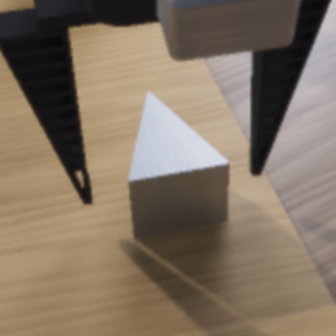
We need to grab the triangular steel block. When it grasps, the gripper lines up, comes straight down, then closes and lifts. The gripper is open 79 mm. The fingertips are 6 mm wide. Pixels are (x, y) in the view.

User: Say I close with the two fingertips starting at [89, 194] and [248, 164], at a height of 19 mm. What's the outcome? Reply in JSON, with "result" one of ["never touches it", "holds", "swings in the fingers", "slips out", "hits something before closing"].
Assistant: {"result": "holds"}
